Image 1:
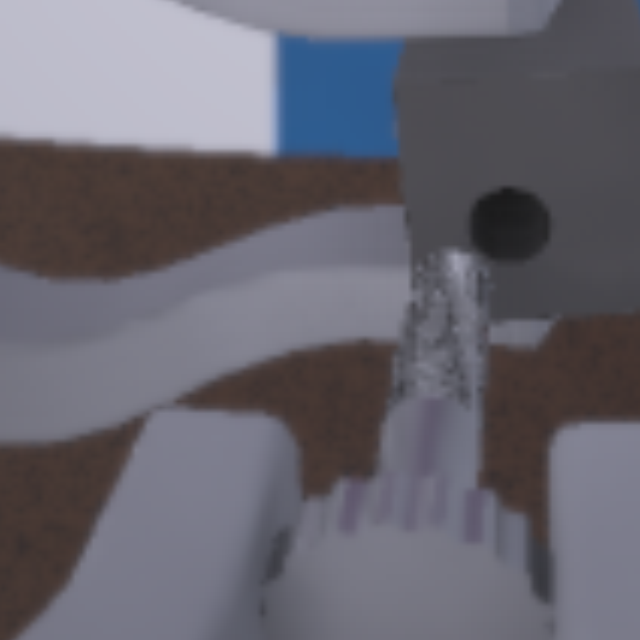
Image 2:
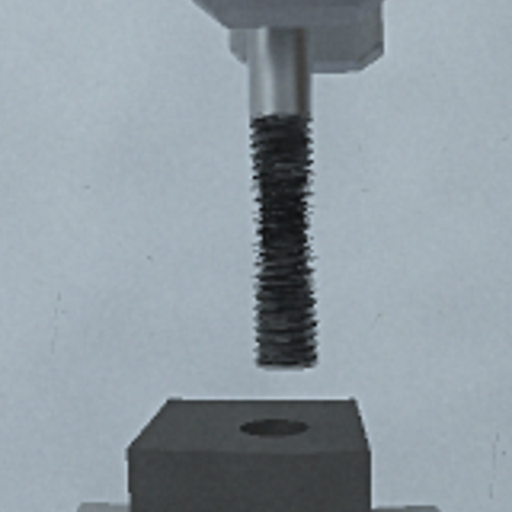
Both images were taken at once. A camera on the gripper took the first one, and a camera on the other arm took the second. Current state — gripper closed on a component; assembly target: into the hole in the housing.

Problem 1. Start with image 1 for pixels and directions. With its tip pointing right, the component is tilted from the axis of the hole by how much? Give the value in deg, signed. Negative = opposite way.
0.1
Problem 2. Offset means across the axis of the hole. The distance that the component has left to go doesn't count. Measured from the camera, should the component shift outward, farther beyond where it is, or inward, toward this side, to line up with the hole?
Inward
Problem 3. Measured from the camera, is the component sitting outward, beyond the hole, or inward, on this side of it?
Outward
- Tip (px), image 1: (451, 283)
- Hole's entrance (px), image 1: (509, 226)
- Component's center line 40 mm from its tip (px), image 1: (408, 611)
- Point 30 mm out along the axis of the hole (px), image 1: (502, 421)
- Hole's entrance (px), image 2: (274, 427)
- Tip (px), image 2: (286, 364)
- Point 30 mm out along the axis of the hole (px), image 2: (270, 119)
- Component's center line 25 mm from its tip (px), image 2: (280, 89)
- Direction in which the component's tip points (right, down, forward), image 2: [0.03, 0.98, -0.17]
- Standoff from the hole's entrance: 7.1 mm
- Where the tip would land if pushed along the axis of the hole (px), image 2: (288, 439)
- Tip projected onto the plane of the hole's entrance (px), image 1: (456, 245)
